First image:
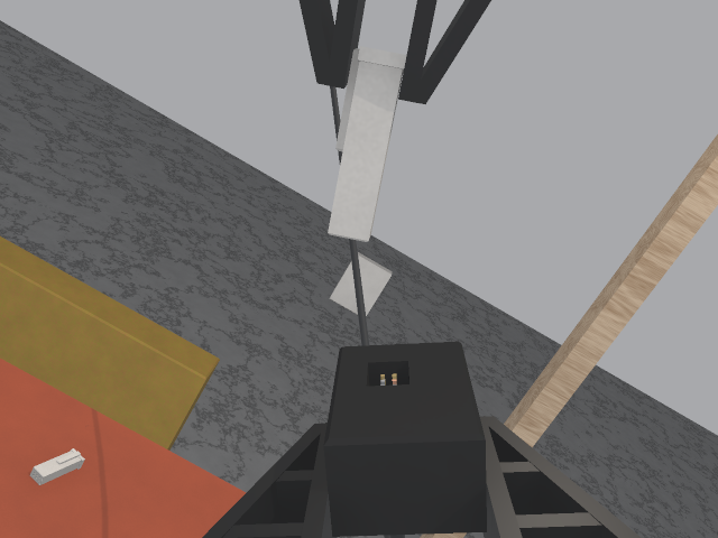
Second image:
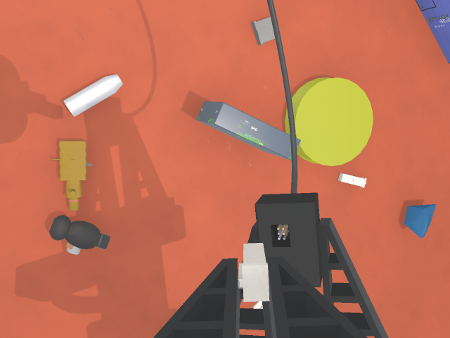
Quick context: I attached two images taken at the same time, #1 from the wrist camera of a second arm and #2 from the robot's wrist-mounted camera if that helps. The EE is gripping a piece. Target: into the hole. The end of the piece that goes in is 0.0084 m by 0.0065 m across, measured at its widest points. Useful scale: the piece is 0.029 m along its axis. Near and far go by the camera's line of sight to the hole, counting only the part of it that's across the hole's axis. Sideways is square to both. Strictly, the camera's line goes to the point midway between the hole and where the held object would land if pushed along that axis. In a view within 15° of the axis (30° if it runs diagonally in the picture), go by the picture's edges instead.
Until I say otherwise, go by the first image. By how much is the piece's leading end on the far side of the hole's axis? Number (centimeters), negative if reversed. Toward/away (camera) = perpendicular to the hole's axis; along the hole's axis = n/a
0.19

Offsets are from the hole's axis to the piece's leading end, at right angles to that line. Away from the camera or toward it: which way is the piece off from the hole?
away

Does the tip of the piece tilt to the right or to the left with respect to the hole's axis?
Left

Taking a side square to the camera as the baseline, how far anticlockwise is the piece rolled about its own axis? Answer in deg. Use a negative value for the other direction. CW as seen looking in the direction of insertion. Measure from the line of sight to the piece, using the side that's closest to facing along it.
-3

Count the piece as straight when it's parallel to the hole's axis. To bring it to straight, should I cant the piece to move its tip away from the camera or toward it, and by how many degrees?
Tip away from the camera, 5°

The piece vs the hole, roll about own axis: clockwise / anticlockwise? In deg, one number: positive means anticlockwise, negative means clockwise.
-2

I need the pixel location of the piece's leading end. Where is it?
[350, 234]

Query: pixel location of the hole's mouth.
[388, 373]

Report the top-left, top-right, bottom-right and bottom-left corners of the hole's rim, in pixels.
[367, 362], [408, 360], [409, 384], [366, 386]

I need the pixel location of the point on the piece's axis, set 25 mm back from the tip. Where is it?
[380, 77]

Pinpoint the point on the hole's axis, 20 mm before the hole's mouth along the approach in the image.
[381, 260]

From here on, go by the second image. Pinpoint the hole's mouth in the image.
[280, 235]

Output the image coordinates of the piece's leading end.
[253, 255]

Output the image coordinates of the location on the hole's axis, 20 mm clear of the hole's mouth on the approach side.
[270, 255]

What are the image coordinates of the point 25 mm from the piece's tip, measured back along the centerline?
[255, 279]

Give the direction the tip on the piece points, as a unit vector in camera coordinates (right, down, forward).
[0.05, -0.07, 1.00]

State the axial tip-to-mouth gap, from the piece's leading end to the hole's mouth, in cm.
2.41 cm

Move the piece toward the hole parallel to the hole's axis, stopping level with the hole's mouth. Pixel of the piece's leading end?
[267, 232]

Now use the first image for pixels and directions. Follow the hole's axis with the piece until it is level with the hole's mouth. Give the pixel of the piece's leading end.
[359, 370]

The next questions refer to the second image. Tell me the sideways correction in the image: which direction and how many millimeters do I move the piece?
Right, 5.0 mm

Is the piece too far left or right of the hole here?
left
